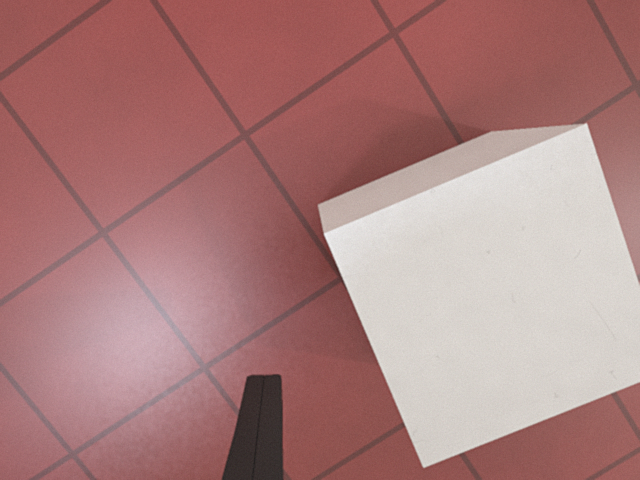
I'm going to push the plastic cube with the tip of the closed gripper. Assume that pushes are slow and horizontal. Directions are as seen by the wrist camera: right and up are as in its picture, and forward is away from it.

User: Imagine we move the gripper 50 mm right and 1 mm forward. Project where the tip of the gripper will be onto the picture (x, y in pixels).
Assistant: (485, 381)

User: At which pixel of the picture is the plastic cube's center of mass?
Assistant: (462, 273)

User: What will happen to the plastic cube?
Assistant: It slides, and turns counterclockwise by about 30° (seen from above).
